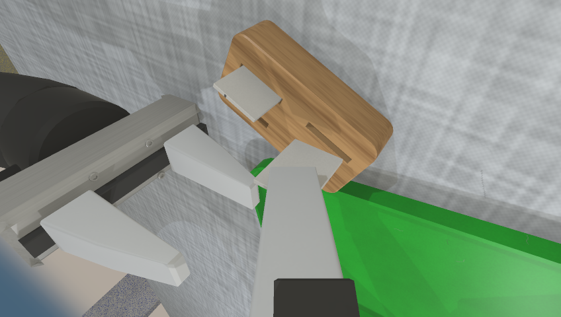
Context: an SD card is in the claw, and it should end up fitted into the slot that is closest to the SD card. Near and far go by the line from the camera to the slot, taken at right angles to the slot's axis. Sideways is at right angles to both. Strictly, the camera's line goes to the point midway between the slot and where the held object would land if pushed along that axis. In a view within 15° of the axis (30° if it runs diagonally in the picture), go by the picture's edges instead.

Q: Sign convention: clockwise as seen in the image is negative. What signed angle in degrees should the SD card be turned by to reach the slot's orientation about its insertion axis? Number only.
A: -25
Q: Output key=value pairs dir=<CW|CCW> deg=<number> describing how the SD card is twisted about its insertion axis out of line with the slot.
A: dir=CCW deg=25
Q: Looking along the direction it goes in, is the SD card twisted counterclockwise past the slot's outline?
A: Yes.
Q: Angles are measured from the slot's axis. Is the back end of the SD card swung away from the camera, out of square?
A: No
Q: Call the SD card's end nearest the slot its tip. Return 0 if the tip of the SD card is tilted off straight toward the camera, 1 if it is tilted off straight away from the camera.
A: 1
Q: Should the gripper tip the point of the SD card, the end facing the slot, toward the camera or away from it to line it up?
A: Toward the camera
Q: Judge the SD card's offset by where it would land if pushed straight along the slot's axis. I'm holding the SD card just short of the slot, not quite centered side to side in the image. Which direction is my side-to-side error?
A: Leftward.
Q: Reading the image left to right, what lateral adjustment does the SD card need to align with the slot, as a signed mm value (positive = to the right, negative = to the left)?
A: +1 mm
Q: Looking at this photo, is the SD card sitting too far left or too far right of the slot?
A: It's sitting too far left.
